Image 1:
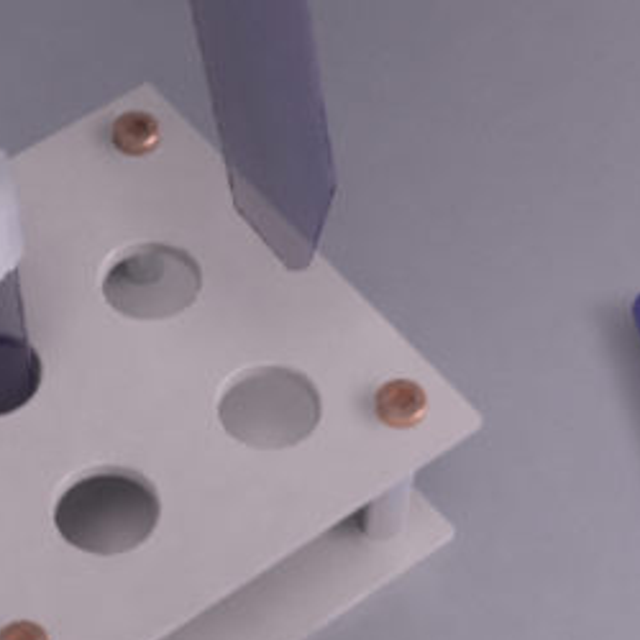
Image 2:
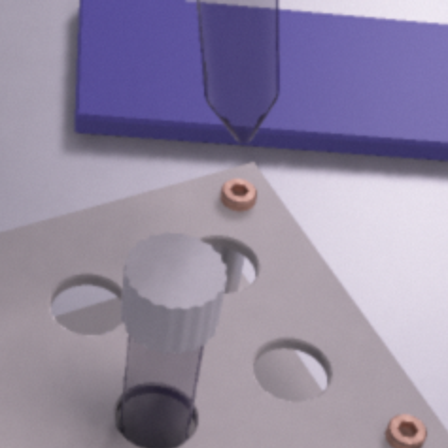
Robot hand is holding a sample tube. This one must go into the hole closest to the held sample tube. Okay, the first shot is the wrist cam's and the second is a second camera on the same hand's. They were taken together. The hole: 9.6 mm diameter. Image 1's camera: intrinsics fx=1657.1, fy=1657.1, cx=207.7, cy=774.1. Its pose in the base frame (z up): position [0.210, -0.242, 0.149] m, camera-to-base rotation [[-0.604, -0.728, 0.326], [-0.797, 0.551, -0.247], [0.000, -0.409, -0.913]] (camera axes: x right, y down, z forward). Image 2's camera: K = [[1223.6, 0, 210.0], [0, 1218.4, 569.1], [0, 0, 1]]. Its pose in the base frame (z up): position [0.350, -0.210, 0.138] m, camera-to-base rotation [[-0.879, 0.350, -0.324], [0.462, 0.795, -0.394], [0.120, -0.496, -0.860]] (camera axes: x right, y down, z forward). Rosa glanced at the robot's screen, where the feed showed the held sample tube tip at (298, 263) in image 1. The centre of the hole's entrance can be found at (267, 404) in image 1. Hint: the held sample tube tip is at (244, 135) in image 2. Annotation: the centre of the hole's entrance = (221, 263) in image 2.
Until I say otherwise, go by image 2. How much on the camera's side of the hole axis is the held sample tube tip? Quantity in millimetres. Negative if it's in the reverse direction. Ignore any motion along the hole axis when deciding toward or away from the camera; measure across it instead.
-2
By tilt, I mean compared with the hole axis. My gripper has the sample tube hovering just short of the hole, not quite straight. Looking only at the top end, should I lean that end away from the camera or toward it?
Away from the camera.
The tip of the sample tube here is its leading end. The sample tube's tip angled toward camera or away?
away
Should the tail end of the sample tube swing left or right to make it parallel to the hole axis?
Right
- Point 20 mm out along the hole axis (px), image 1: (275, 257)
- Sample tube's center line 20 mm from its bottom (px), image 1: (258, 49)
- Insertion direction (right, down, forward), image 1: [0.00, 0.41, 0.91]
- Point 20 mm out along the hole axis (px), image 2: (243, 141)
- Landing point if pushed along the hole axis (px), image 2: (222, 253)
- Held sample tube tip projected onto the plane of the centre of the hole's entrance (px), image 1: (288, 404)
